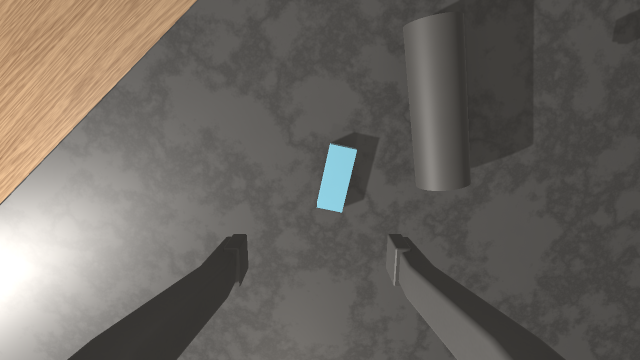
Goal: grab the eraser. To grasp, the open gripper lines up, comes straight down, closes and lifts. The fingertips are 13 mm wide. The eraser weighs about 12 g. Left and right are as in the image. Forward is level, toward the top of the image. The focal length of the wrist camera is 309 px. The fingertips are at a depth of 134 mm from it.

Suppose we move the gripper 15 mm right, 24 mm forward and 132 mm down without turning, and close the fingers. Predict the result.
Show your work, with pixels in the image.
Open fingertips: [299, 153] and [371, 154]
Their height above the table: 7 mm
Way in: clear.
The fingers overlap it by 5 mm from their tips.
Width at the pads: 22 mm
Once gripped, the pads press on it head-on.
Weight: about 12 g
Center of mass: [336, 177], 21 mm horizontally from the middle of where it's gripped
The pads can hold that.
Answer: It's held firmly, and lifts cleanly.

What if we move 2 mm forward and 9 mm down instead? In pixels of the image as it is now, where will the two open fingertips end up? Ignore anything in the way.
[252, 238] and [382, 238]

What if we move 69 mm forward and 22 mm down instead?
[250, 87] and [383, 88]

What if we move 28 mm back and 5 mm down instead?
[253, 302] and [381, 302]

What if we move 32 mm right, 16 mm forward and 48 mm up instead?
[324, 276] and [544, 276]

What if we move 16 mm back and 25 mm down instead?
[260, 257] and [374, 257]

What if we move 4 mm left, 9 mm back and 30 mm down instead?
[253, 242] and [365, 242]

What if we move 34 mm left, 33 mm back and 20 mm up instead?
[153, 353] and [306, 352]

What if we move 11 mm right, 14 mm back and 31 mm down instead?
[282, 250] and [392, 250]
